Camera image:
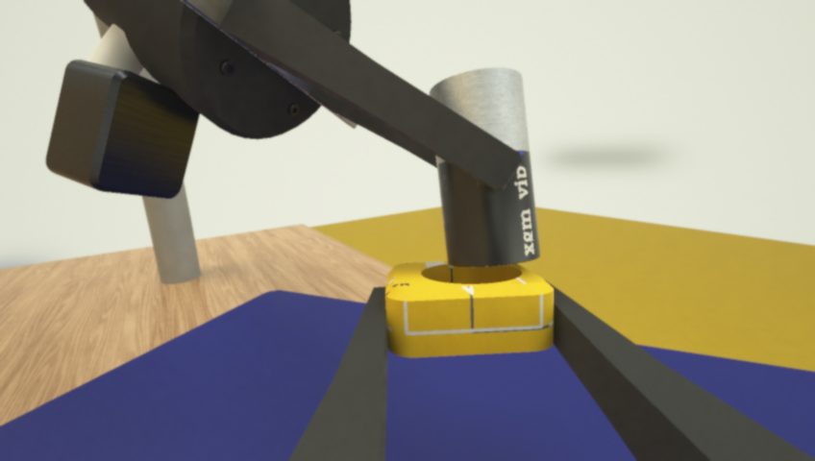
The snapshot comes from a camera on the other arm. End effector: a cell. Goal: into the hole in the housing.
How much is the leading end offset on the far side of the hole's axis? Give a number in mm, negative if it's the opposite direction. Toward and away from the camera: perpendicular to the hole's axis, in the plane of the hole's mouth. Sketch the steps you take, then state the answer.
Leading end at (492, 260), hole at (470, 271)
Gap along the axis ≈ 2.5 mm
Pushed straight in, it lands at (493, 268)
Its miss has a component of 3.2 px away from the camera
Scale that way ≈ 0.74 px/mm
Offset = 3.2 / 0.74 = 4.3 mm
=> 4.3
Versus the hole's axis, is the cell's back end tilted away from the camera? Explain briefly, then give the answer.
Leading end at (492, 260)
50 mm back along its center line: (474, 85)
If it were straight, that would be at (489, 80)
The difference has a component of 2.7 px away from the camera
At about 1.03 px/mm, that's 2.7 / 1.03 = 2.6 mm
Its back end leans asin(2.6 / 50) = 3° that way, so its leading end points towards the camera
=> Yes
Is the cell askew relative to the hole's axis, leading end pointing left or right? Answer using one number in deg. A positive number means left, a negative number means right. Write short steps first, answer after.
Leading end at (492, 260)
50 mm back along its center line: (474, 85)
If it were straight, that would be at (489, 80)
The difference has a component of 15.5 px left
At about 3.67 px/mm, that's 15.5 / 3.67 = 4.2 mm
Its back end leans asin(4.2 / 50) = 5° that way, so its leading end points right
=> -5
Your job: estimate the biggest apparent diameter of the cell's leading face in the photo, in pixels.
93 px
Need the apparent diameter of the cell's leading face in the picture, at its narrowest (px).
12 px
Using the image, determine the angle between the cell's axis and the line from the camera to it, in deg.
82°
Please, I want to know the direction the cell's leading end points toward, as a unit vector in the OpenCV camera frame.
[0.11, 0.99, 0.03]
